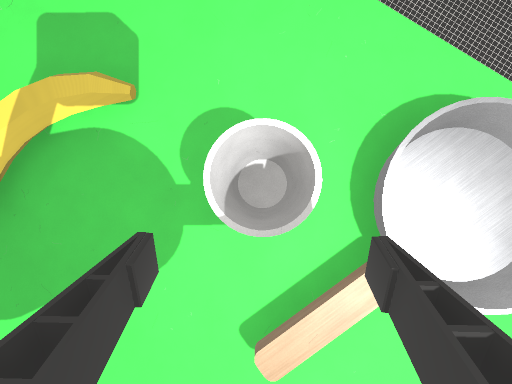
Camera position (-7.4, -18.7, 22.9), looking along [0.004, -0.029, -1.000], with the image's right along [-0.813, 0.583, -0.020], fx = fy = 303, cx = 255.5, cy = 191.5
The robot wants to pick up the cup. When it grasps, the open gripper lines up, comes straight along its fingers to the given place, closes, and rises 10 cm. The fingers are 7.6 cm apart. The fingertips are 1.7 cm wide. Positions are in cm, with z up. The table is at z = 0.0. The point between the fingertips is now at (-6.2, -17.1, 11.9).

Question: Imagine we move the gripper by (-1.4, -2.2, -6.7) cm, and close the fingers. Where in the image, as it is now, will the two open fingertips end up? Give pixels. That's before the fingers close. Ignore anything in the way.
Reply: (194, 187) and (325, 189)

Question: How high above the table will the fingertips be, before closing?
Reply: 5.2 cm

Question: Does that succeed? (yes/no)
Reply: yes
